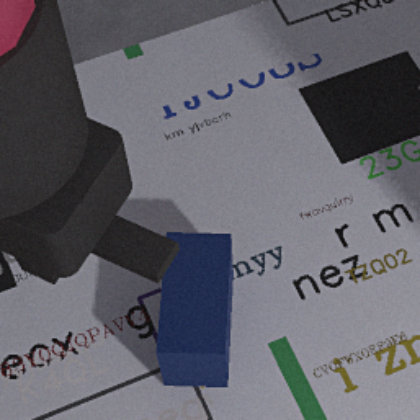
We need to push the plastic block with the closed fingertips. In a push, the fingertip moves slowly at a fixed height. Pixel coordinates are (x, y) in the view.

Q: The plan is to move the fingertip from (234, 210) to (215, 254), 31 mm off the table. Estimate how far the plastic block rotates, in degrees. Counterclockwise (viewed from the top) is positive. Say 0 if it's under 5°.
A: 0
